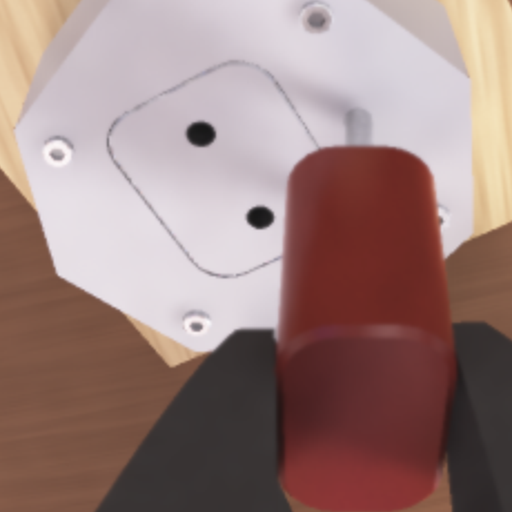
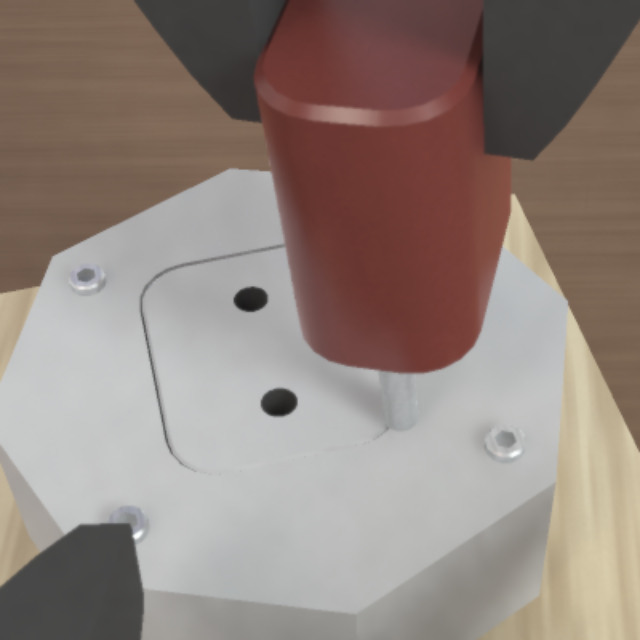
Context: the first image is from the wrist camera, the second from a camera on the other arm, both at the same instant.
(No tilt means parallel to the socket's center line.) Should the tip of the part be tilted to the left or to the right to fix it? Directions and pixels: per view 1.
The tip should be tilted to the left.
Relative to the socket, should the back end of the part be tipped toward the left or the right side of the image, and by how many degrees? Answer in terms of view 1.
Toward the right side, 3 degrees
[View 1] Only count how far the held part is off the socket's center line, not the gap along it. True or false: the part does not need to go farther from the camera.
False
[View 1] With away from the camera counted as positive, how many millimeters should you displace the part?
1.1 mm
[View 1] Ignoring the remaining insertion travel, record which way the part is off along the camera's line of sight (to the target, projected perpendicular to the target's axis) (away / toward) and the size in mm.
Toward, 1.1 mm
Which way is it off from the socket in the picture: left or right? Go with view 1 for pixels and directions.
Right
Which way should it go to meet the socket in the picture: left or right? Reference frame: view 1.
Left
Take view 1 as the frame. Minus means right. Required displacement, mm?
20.6 mm
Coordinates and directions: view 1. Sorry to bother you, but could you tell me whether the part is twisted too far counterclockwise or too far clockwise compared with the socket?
Clockwise
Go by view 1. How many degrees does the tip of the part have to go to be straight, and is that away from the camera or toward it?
2°, away from the camera
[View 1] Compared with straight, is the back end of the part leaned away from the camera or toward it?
Away from the camera
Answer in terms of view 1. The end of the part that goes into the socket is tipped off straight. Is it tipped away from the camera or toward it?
toward
